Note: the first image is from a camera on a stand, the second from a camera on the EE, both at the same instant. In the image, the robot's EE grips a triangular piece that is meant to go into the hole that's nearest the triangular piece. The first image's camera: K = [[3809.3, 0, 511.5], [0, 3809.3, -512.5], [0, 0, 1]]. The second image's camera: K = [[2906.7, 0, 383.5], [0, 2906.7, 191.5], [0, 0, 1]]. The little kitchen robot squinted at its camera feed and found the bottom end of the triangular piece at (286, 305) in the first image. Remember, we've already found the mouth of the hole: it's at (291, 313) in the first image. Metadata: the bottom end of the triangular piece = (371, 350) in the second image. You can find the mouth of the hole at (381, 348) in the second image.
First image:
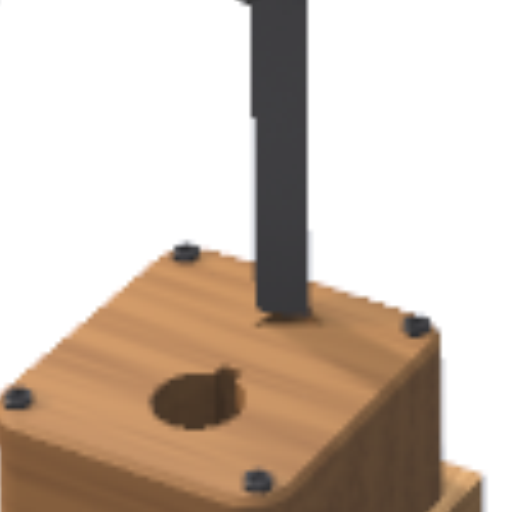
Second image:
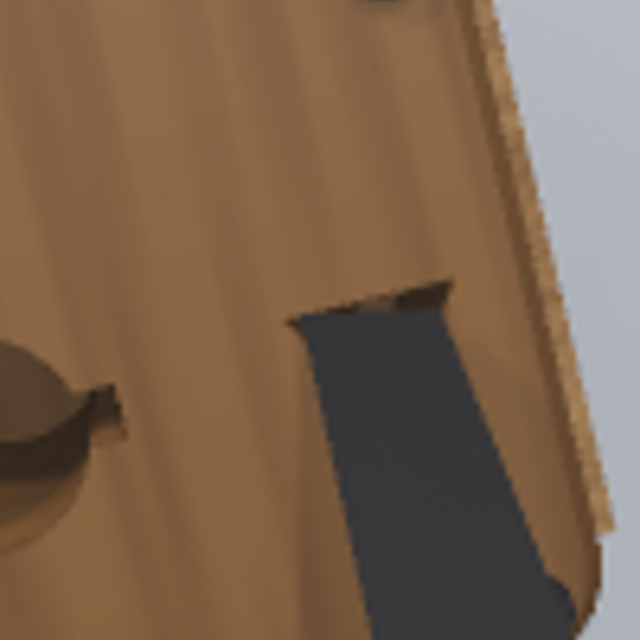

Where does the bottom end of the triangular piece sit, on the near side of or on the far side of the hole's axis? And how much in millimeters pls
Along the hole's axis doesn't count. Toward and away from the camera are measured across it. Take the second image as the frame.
1 mm to the near side

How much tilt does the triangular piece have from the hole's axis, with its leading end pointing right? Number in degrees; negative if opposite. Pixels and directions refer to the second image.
-2

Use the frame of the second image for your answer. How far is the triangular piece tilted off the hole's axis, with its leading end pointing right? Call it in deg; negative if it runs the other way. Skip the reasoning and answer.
-2

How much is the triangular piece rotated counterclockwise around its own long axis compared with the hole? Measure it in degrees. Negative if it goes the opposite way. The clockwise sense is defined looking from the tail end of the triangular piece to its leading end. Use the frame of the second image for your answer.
-12

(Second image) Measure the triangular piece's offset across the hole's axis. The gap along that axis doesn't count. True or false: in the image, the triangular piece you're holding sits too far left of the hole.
True

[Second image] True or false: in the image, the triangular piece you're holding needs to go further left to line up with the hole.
False
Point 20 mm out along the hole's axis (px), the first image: (288, 216)
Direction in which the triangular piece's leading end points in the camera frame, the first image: [-0.01, 0.94, 0.34]
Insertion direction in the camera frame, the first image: [0.01, 0.93, 0.37]
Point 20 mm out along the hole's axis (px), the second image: (397, 436)
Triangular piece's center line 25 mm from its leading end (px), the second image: (404, 462)
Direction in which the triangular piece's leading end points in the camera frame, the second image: [-0.09, -0.22, 0.97]
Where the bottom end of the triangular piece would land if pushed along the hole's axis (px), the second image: (369, 342)
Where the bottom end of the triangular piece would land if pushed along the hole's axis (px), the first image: (286, 314)

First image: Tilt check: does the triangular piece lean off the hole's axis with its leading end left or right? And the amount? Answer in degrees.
1° left
